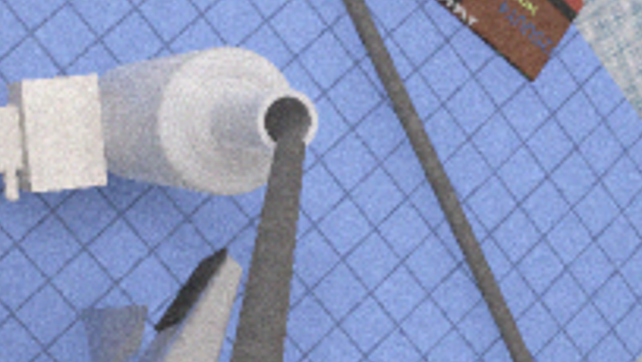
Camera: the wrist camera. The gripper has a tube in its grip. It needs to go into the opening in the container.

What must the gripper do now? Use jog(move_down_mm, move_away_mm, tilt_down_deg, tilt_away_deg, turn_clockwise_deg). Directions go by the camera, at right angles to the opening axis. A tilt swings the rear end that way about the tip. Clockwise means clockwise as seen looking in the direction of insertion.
jog(-4.8, -0.3, -12, 21, 0)
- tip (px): (290, 147)
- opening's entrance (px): (287, 121)
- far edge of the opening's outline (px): (311, 122)
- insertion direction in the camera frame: [-0.35, -0.05, 0.94]
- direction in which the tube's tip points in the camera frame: [0.02, -0.24, 0.97]
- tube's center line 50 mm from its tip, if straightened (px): (400, 153)
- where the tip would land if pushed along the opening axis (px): (288, 147)
